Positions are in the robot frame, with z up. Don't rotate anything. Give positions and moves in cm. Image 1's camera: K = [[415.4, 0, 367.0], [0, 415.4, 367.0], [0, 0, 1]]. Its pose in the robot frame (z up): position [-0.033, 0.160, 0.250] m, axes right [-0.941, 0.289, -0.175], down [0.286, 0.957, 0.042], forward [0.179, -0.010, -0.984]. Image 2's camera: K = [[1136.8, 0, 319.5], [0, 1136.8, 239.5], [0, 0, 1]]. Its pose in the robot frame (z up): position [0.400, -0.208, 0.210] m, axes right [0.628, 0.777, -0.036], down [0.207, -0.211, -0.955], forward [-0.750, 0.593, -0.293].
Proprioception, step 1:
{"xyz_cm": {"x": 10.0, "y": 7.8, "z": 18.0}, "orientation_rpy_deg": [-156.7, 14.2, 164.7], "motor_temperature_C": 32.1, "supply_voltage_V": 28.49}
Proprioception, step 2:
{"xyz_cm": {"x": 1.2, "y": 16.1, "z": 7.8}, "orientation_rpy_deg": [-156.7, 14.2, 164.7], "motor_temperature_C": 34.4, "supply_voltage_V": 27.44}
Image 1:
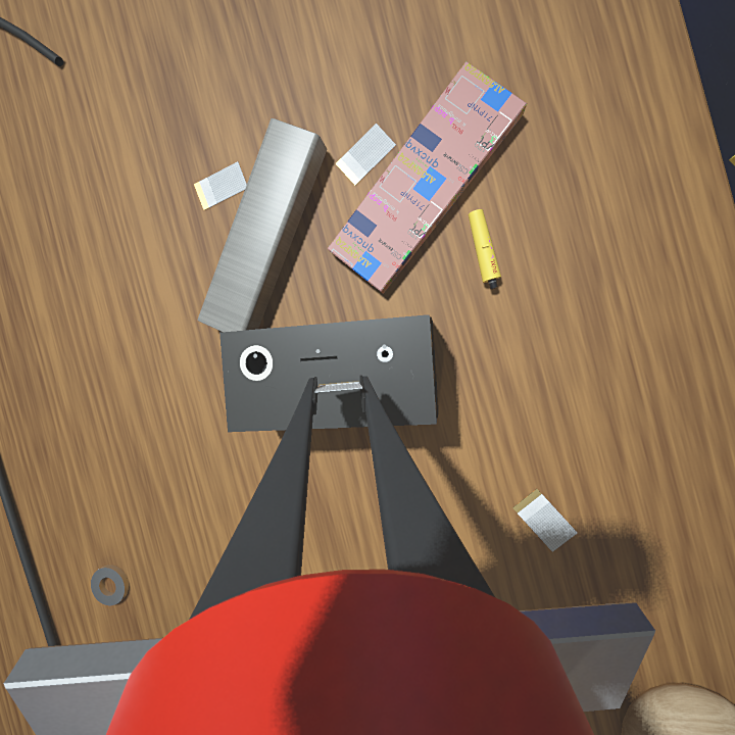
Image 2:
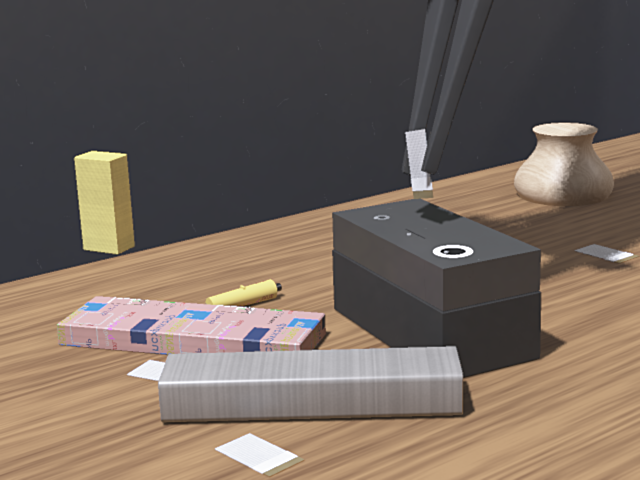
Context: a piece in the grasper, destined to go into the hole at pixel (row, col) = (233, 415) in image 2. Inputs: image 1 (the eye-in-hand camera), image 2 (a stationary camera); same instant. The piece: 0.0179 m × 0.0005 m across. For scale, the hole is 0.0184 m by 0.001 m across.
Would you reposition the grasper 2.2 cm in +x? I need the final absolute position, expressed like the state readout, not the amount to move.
{"x": 3.4, "y": 16.1, "z": 7.8}
